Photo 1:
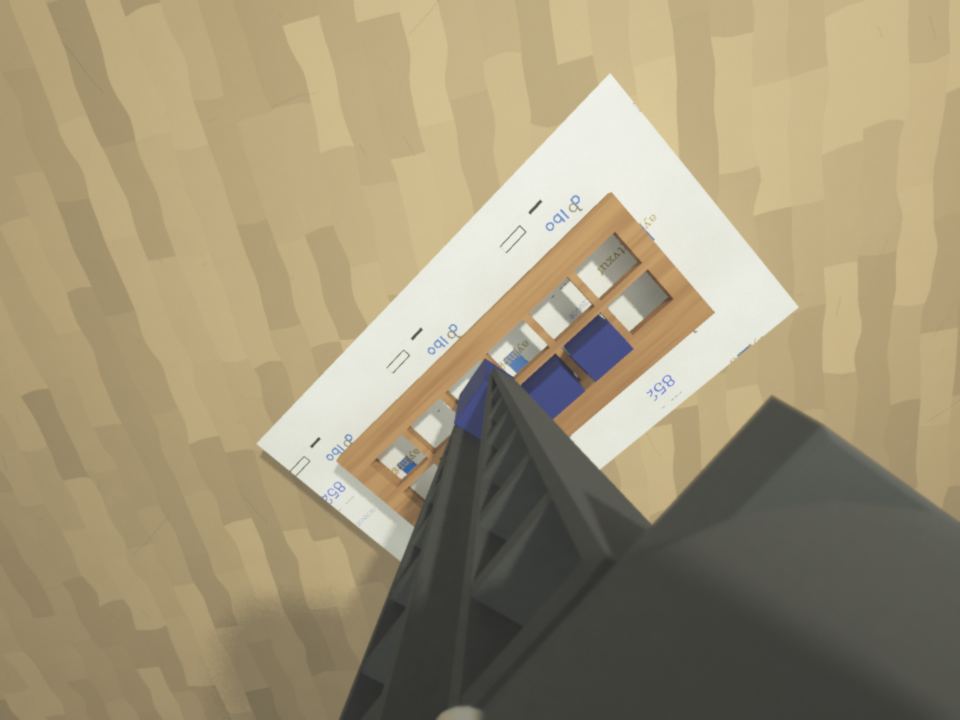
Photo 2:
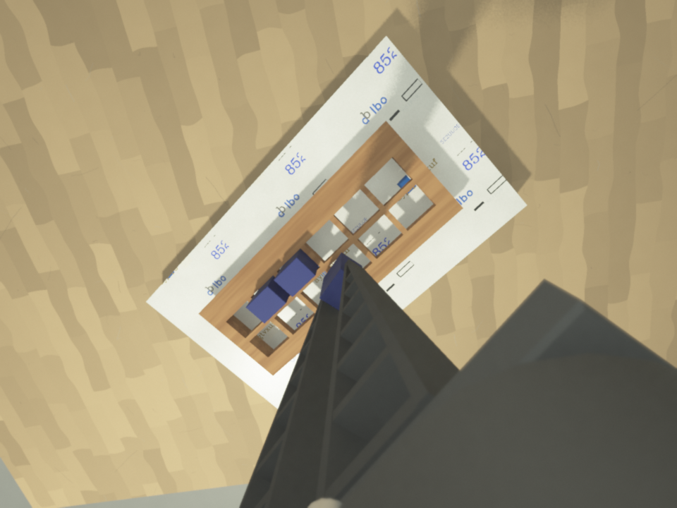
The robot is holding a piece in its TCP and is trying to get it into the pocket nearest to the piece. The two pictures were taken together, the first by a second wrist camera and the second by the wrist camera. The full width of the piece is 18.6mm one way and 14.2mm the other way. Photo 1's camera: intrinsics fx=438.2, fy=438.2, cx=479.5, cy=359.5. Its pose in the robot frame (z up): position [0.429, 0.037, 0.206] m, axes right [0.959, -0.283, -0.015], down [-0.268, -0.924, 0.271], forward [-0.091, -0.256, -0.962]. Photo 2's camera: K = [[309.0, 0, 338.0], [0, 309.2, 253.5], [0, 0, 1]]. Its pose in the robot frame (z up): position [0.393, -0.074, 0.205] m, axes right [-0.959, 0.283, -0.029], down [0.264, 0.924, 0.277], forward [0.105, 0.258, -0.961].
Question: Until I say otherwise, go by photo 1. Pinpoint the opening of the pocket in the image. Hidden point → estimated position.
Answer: [476, 389]
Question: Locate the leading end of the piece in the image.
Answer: [486, 385]
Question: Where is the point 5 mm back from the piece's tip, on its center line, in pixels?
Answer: [486, 389]
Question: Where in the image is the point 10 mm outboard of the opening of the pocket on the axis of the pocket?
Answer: [475, 398]
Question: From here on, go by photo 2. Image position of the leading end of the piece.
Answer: [342, 271]
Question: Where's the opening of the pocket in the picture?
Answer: [350, 265]
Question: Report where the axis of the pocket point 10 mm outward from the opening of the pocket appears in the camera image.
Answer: [350, 270]
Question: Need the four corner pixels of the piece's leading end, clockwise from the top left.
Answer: [341, 252], [362, 265], [343, 290], [323, 277]
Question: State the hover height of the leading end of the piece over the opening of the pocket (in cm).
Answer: 0.31 cm
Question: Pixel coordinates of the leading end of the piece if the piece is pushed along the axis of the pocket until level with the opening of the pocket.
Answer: [342, 269]
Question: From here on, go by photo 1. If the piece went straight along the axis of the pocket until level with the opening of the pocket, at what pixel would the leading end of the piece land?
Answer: [486, 383]
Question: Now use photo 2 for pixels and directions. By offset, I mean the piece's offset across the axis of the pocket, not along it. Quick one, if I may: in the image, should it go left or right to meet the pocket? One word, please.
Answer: right
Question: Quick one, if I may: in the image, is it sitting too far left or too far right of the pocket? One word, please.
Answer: left
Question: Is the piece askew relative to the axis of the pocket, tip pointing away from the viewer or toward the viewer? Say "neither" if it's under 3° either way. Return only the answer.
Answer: neither
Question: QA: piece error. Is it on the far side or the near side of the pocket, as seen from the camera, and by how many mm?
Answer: Far side, 3.0 mm
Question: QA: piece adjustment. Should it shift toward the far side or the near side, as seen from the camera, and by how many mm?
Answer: Near side, 3.0 mm
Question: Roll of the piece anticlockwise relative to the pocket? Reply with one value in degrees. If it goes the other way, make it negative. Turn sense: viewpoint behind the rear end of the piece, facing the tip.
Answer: 11
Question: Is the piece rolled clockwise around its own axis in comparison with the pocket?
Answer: no
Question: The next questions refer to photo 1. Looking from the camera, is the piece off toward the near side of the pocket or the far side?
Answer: Near side
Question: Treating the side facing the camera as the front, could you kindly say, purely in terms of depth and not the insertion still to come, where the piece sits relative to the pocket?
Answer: In front of it
